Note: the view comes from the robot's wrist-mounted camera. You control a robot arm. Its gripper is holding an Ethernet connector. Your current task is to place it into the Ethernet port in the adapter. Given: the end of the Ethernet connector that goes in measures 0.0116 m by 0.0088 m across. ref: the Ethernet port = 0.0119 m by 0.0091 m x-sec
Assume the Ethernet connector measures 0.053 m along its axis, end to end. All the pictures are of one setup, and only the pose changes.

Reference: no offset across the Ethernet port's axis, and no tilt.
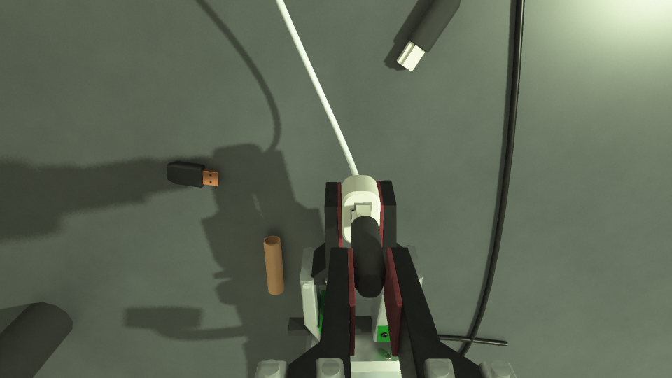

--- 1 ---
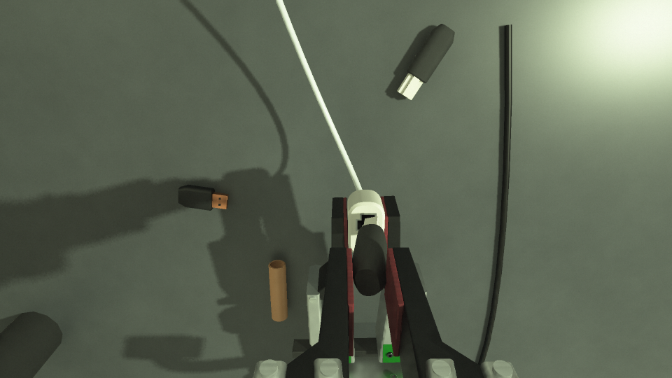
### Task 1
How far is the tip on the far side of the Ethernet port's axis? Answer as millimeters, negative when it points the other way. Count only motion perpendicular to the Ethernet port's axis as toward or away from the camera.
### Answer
-1.2

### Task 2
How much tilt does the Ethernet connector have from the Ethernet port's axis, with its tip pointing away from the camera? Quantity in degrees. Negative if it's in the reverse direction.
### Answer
4

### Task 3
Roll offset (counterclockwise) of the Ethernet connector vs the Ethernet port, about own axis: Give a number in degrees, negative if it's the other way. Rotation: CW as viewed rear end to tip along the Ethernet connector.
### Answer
14
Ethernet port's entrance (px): (368, 225)

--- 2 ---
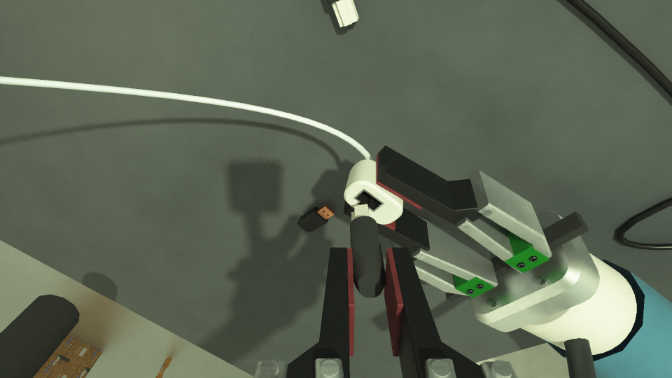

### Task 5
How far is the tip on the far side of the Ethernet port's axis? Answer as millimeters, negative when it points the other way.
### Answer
3.5

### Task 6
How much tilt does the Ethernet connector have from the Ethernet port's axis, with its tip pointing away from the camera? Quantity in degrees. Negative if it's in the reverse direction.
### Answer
13

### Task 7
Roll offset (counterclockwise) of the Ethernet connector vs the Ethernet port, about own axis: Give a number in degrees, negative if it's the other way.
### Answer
-42
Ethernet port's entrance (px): (368, 200)

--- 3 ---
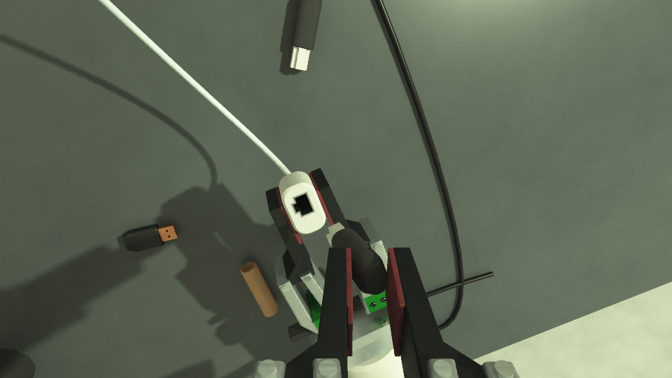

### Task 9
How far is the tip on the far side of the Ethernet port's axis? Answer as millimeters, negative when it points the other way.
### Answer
10.6

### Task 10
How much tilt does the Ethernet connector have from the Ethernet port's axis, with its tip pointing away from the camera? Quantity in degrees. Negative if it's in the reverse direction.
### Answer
8

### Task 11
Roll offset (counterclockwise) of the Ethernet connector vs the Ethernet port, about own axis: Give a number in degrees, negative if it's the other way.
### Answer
0
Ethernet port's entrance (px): (303, 204)

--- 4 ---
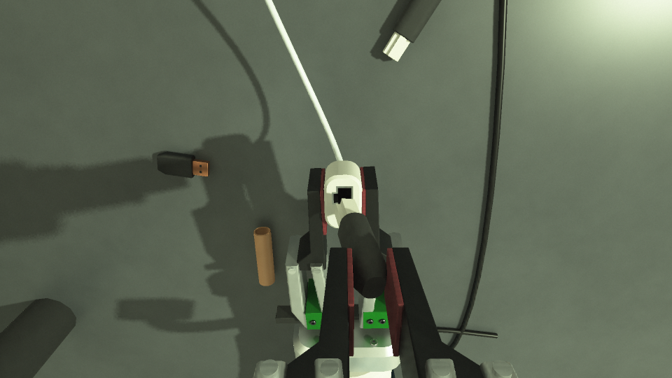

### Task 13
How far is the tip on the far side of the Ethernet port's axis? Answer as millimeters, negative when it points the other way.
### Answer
1.6

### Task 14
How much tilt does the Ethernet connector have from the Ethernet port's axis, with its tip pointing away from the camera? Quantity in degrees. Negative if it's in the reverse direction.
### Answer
-6

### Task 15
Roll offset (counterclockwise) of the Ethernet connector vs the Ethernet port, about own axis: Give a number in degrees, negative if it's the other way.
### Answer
-11
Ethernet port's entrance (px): (344, 198)

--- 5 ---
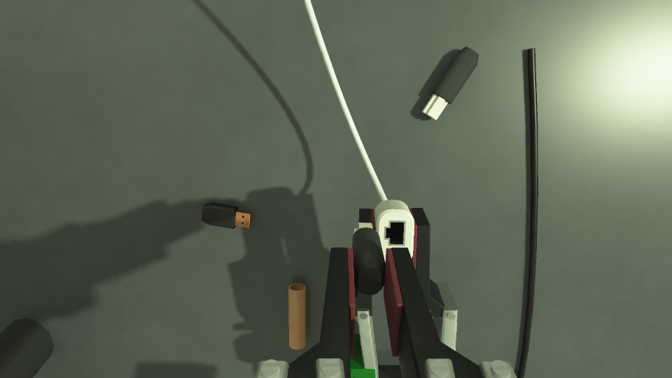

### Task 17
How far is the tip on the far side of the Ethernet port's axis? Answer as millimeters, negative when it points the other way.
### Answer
-3.4

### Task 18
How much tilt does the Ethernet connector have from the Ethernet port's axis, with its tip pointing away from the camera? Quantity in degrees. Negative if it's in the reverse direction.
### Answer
0

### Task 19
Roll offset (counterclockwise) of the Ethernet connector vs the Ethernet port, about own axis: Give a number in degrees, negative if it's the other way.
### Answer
-2
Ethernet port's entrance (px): (396, 233)

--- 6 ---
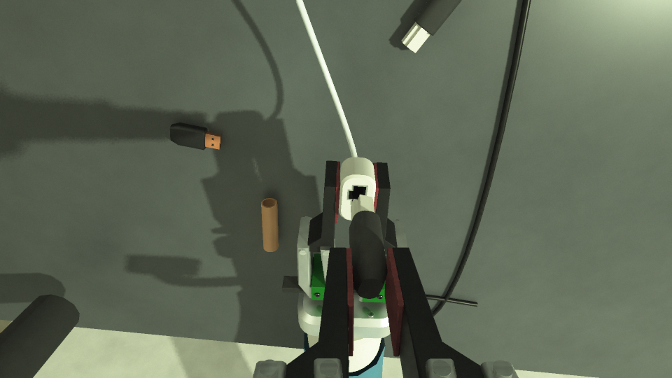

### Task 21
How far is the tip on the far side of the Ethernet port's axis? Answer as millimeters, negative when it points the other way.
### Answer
-8.0

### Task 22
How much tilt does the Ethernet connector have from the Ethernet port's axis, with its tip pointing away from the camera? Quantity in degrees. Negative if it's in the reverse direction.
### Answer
0

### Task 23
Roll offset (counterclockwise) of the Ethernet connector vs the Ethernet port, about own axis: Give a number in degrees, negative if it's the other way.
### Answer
-12
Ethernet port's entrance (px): (358, 195)
